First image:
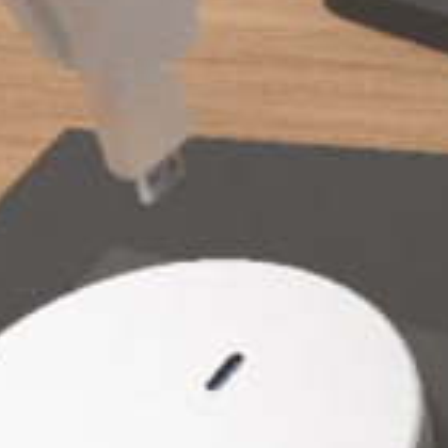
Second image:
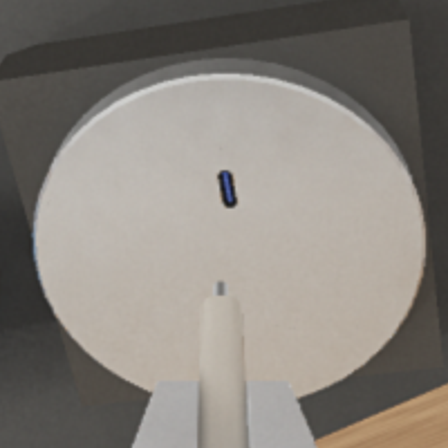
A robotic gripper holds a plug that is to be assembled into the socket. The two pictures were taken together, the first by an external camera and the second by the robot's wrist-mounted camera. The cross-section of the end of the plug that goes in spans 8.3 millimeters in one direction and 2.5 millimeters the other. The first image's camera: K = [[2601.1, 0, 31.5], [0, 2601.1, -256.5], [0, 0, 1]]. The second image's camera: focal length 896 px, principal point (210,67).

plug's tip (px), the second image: (220,301)
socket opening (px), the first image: (225,372)
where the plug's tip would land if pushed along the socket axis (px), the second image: (226,189)
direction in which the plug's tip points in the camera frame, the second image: [0.00, -0.40, 0.92]

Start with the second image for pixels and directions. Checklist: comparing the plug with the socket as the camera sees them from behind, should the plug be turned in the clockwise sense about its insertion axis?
No

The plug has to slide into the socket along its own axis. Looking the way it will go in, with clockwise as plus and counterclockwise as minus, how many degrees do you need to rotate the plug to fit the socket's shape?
-10°
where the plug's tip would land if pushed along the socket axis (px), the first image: (223,371)
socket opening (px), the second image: (227,189)
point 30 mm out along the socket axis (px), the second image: (223,280)

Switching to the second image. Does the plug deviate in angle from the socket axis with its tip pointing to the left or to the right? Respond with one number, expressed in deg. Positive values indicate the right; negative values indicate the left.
-2
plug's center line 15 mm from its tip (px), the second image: (221,366)
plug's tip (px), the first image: (163,186)
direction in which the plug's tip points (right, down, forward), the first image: [0.27, 0.84, 0.47]

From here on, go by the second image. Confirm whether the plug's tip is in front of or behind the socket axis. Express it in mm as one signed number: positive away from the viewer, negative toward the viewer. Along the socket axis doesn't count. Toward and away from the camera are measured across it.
0
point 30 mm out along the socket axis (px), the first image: (174,217)
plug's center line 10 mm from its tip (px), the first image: (146,134)
